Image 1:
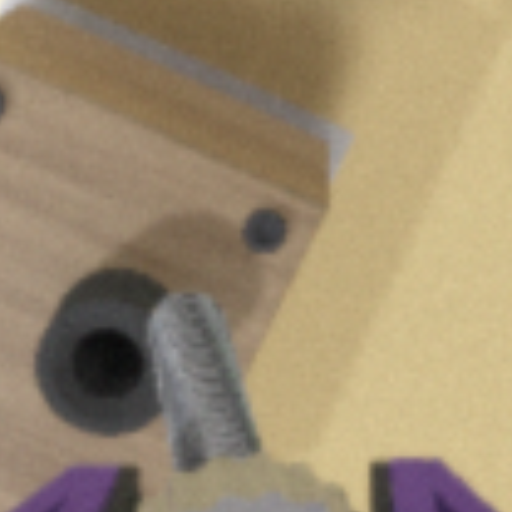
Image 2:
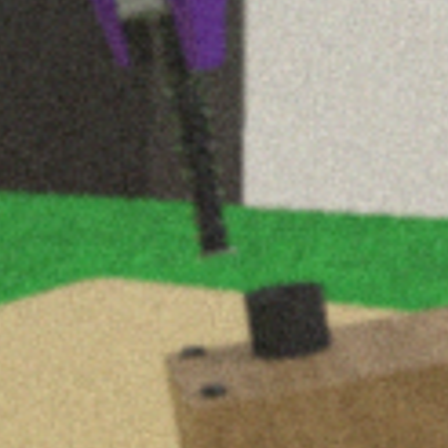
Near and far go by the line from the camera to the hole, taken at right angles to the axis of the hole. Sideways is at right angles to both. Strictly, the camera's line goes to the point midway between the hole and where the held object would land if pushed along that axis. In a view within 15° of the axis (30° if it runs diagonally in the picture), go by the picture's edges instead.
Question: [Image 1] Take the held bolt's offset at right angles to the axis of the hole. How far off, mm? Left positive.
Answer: -6.7 mm
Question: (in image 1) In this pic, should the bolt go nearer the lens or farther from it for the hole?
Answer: Farther
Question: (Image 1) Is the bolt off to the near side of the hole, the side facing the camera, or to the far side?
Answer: near
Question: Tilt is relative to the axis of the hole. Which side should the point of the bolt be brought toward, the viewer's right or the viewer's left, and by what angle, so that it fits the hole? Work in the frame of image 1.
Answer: The viewer's right, 10.8°
